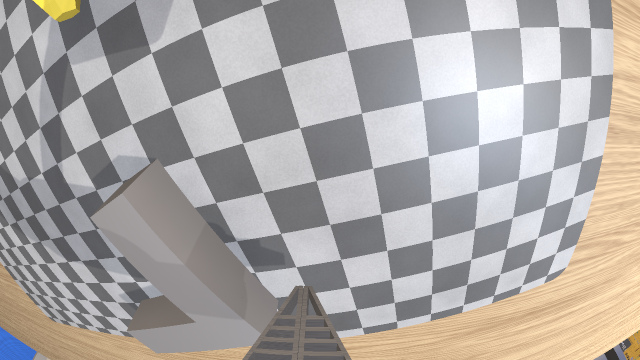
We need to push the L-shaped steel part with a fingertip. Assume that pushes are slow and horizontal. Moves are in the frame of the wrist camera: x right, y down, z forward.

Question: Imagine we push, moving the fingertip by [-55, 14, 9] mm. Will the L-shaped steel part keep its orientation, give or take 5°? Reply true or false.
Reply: true

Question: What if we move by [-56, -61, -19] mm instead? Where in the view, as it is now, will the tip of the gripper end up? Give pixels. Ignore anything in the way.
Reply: [158, 147]
